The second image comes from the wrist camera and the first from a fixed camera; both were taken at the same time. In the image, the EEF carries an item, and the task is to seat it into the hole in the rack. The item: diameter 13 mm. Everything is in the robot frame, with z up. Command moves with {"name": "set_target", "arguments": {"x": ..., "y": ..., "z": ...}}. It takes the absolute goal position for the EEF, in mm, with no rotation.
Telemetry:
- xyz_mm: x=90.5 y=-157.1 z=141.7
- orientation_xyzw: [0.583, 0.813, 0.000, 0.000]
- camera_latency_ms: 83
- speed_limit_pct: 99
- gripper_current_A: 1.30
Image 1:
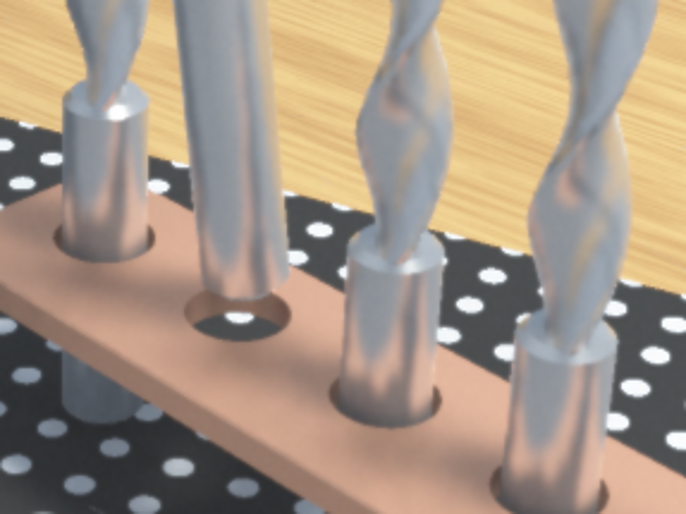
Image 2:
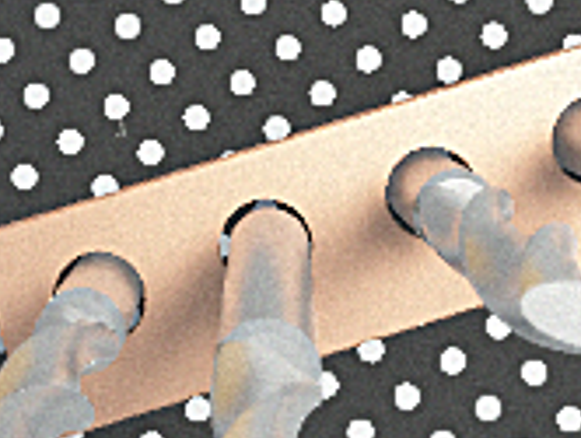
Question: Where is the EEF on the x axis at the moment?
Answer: 90.5
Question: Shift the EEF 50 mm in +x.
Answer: {"name": "set_target", "arguments": {"x": 140.5, "y": -157.1, "z": 141.7}}
